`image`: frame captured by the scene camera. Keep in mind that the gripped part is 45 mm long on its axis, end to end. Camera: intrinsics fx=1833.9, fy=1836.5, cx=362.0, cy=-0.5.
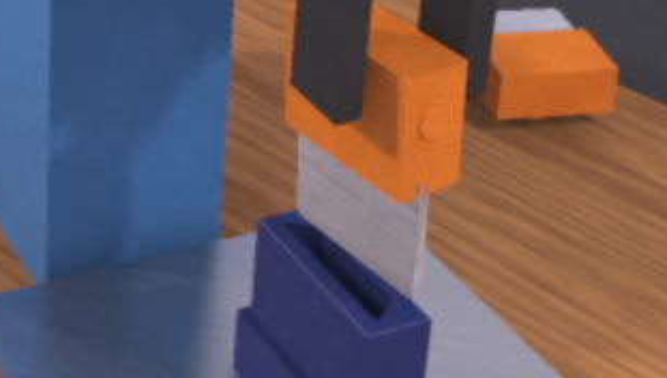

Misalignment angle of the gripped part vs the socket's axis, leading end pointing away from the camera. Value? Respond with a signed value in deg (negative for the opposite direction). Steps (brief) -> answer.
Leading end at (364, 249)
30 mm back along its center line: (371, 106)
If it were straight, that would be at (379, 104)
The difference has a component of 2.5 px nearer to the camera
At about 2.7 px/mm, that's 2.5 / 2.7 = 0.9 mm
Its rear end leans asin(0.9 / 30) = 2° that way, so its leading end points further from the camera
Answer: +2
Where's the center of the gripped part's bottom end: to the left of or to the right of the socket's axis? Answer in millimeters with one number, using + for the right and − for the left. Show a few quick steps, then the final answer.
Leading end at (364, 249), socket at (341, 266)
Gap along the axis ≈ 6.7 mm
Pushed straight in, it lands at (361, 280)
Its miss has a component of 20.7 px to the right
Scale that way ≈ 5.41 px/mm
Offset = 20.7 / 5.41 = 3.8 mm
Answer: +3.8
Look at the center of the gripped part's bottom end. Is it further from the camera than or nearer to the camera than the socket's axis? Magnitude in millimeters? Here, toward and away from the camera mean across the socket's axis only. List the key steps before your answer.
Leading end at (364, 249), socket at (341, 266)
Gap along the axis ≈ 6.7 mm
Pushed straight in, it lands at (361, 280)
Its miss has a component of 12.2 px nearer to the camera
Scale that way ≈ 3.01 px/mm
Offset = 12.2 / 3.01 = 4.1 mm
Answer: nearer, 4.1 mm
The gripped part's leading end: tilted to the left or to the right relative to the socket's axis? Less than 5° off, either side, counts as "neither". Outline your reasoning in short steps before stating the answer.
Leading end at (364, 249)
30 mm back along its center line: (371, 106)
If it were straight, that would be at (379, 104)
The difference has a component of 7.3 px to the left
At about 5.71 px/mm, that's 7.3 / 5.71 = 1.3 mm
Its rear end leans asin(1.3 / 30) = 2° that way, so its leading end points to the right
Answer: neither
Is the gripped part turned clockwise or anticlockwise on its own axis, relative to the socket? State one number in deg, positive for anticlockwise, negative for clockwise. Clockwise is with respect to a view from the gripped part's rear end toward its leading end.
+8
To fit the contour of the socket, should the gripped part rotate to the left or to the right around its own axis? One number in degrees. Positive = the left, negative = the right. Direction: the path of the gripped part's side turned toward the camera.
+8
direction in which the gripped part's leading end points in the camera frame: [-0.04, 0.89, 0.45]
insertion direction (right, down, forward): [-0.09, 0.90, 0.42]
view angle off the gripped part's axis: 56°
